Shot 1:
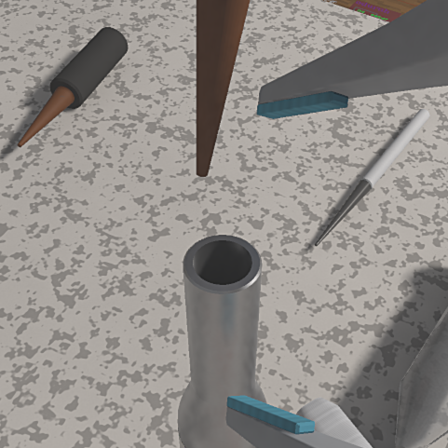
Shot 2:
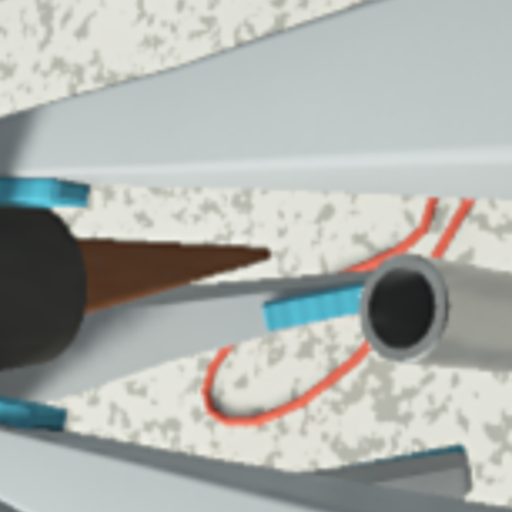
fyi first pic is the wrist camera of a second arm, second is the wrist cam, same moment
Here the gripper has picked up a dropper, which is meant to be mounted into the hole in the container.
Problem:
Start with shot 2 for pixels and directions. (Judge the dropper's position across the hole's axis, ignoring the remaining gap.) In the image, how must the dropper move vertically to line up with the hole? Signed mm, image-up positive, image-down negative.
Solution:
-4.4 mm
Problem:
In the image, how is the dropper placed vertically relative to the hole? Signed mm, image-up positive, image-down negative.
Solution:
+4.4 mm
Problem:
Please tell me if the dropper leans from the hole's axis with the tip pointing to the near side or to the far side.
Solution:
far side
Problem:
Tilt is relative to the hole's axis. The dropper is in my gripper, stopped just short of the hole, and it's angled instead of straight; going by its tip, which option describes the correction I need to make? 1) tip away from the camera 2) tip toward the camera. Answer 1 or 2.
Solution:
2
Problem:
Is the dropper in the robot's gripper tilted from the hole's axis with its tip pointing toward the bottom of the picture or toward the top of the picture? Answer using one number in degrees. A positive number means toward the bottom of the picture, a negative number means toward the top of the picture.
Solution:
-9
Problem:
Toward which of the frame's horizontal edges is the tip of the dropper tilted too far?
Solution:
Toward the top edge
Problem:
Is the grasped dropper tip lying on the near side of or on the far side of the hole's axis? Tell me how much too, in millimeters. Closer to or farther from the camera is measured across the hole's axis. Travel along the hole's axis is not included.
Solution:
far side, 3.0 mm
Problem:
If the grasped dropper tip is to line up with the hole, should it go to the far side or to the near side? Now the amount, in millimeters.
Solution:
near side, 3.0 mm
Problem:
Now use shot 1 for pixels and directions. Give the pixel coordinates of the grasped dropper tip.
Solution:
(201,173)
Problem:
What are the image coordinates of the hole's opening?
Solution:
(222,262)
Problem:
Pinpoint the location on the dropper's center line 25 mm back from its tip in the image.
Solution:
(220,20)
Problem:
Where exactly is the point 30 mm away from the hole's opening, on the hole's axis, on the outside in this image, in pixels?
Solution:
(222,138)
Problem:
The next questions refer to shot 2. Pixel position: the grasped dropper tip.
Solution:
(265,253)
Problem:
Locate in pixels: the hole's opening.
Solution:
(401,308)
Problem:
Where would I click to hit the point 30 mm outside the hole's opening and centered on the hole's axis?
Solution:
(259,289)
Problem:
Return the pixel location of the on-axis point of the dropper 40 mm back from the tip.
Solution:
(39,280)
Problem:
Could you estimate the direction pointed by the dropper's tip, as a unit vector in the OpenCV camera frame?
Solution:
[0.71, -0.10, 0.70]
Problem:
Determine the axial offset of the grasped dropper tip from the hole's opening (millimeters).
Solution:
26.3 mm
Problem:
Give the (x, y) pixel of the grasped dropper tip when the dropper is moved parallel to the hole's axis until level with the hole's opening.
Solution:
(388,273)
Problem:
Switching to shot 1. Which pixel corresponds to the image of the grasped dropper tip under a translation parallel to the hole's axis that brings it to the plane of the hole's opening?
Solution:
(205,279)
